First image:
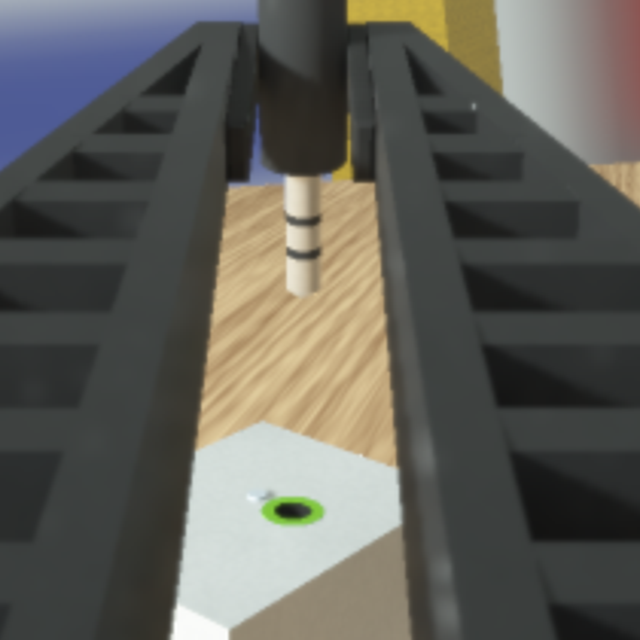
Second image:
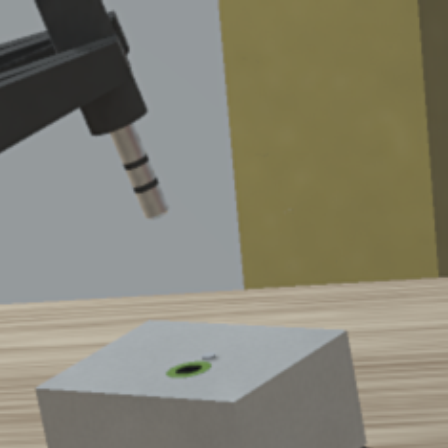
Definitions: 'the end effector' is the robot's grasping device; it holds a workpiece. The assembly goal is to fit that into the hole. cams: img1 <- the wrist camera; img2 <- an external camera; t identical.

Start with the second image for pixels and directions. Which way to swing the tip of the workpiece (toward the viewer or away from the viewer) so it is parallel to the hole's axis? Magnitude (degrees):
Away, 1°

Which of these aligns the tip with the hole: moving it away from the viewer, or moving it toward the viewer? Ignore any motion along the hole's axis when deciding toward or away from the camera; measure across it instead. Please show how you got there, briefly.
The second image: tip at (158, 215), hole at (188, 369)
The first image: tip at (304, 290), hole at (292, 511)
Let g be the gap along the axis, d the offset away from the second image's camera, and s the offset to the right in the second image
s ≈ -0.1 mm
In the second image it looks 21.2 mm out along the axis: 0.95 g + 0.32 d = 21.2
In the first image it looks 0.7 mm across the axis (right is positive): -1.0 d - 0.01 s = 0.7
Solving: g = 22.6 mm, d = -0.7 mm
So: Away

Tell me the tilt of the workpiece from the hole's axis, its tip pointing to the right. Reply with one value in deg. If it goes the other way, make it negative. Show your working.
Tip at (158, 215)
30 mm back along its center line: (73, 13)
If it were straight, that would be at (117, 0)
The difference has a component of 45.6 px to the left
At about 7.58 px/mm, that's 45.6 / 7.58 = 6.0 mm
Its back end leans asin(6.0 / 30) = 12° that way, so its tip points to the right
So: 12
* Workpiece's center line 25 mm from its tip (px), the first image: (303, 50)
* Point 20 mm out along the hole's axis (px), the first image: (296, 315)
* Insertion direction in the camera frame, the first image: [-0.02, 1.00, 0.09]
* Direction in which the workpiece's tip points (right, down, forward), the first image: [0.00, 0.96, 0.29]
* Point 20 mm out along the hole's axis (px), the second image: (162, 232)
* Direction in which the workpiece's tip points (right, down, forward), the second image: [0.41, 0.86, 0.29]
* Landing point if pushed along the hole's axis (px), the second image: (188, 371)
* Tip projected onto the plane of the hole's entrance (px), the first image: (300, 511)
